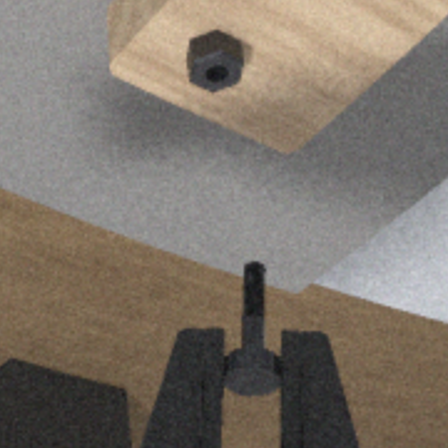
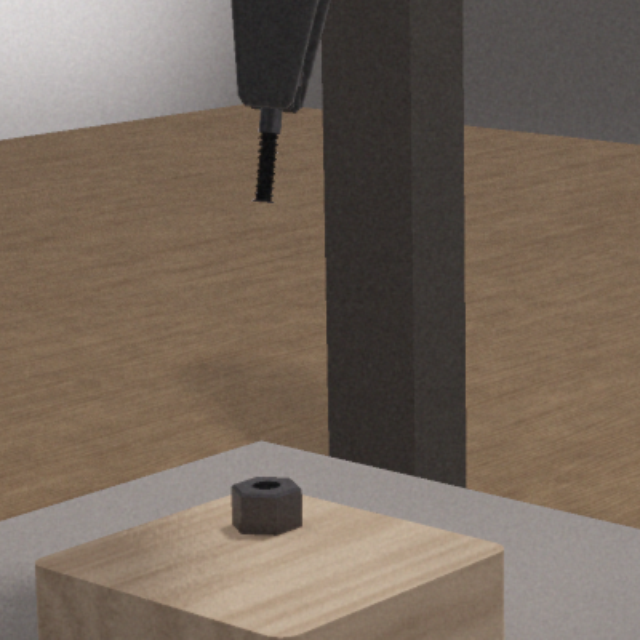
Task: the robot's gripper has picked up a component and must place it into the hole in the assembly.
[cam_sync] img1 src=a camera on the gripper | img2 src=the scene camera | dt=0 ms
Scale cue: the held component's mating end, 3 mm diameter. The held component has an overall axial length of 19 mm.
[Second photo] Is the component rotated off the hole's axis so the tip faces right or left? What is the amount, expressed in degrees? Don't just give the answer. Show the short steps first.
Tip at (263, 202)
10 mm back along its center line: (270, 126)
If it were straight, that would be at (261, 126)
The difference has a component of 8.8 px right
At about 7.7 px/mm, that's 8.8 / 7.7 = 1.1 mm
Its tail end leans asin(1.1 / 10) = 6° that way, so its tip points left
Answer: 6 degrees left

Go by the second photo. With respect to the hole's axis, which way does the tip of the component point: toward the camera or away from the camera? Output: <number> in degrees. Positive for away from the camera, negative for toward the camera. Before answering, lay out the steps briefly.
If it were straight, the component would be seen about 80° from end-on
It's seen about 90° from end-on
Its tail end leans 90 - 80 = 10° away from the camera, so its tip points toward the camera
Answer: -10

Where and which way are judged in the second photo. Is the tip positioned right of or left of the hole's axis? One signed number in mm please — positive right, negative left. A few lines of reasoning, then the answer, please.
Tip at (263, 202), hole at (266, 485)
Gap along the axis ≈ 38.6 mm
Pushed straight in, it lands at (269, 485)
Its miss has a component of 3.4 px right
Scale that way ≈ 7.51 px/mm
Offset = 3.4 / 7.51 = 0.5 mm
Answer: 0.5
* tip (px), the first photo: (254, 267)
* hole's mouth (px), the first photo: (217, 73)
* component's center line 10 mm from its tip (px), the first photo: (253, 326)
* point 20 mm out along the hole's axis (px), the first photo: (234, 166)
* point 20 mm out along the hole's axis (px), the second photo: (262, 340)
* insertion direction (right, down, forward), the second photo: [0.00, 0.98, 0.18]
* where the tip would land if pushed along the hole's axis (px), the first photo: (217, 71)
